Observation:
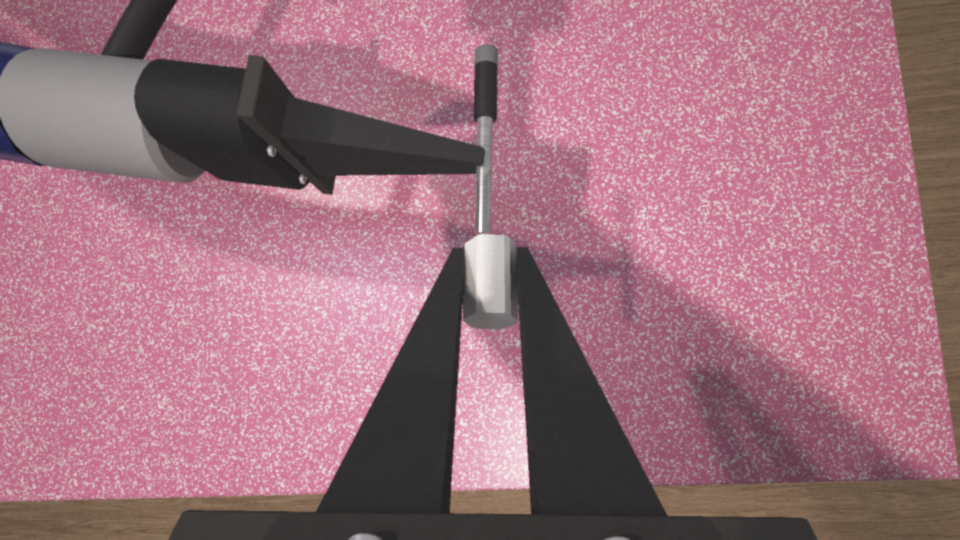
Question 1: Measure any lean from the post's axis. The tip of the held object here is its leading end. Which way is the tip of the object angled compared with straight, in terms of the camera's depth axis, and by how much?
Away from the camera, 17°
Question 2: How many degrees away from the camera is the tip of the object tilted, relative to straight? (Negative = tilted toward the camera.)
17°
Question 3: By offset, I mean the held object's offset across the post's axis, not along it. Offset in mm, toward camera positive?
62.5 mm
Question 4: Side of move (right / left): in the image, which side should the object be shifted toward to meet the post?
Left
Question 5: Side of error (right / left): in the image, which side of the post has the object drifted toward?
Right
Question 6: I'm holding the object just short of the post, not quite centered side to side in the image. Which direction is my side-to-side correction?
Leftward.
